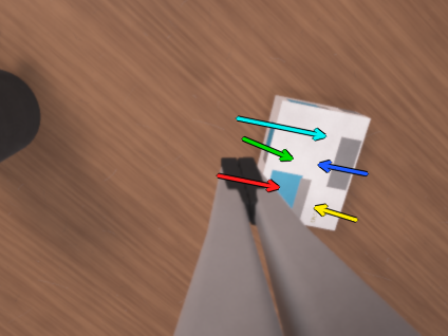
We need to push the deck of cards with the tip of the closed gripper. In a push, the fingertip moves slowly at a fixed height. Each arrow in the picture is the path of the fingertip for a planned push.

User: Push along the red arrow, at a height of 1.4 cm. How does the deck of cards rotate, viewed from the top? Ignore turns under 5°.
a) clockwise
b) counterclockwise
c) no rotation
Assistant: b
